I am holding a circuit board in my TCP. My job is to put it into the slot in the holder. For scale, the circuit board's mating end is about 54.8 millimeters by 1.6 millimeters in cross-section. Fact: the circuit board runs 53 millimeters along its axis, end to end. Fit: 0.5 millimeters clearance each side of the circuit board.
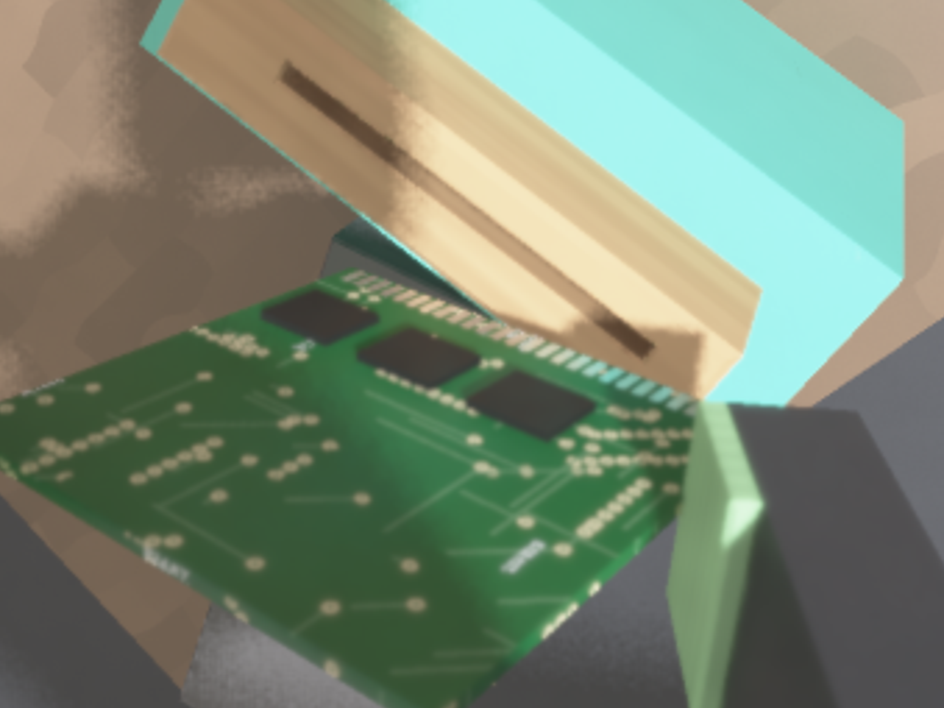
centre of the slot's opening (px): [463, 212]
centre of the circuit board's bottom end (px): [538, 343]
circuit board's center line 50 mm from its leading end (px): [186, 538]
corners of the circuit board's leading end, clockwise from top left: [358, 268], [761, 421], [758, 435], [357, 280]
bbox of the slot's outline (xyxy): [277, 64, 654, 362]
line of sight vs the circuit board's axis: 39 deg
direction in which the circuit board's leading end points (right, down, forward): [0.58, -0.24, 0.78]
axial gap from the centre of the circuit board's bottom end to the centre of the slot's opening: 12 mm
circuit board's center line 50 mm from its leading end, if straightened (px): [353, 607]
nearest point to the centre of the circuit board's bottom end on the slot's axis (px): [427, 244]
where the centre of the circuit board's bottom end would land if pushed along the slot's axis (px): [566, 303]
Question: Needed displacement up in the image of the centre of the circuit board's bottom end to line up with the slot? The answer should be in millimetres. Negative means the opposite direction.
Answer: 10
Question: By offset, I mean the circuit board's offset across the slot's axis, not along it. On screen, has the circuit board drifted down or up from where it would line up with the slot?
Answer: Down
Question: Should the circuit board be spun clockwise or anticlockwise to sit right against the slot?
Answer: clockwise
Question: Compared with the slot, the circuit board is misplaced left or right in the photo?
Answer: Right
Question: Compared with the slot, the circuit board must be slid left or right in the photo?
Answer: Left
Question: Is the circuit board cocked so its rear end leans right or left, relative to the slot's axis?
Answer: left
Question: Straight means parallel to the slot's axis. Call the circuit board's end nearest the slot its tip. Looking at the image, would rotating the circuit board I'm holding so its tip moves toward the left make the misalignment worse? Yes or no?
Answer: No
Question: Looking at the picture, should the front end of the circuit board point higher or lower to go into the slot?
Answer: higher
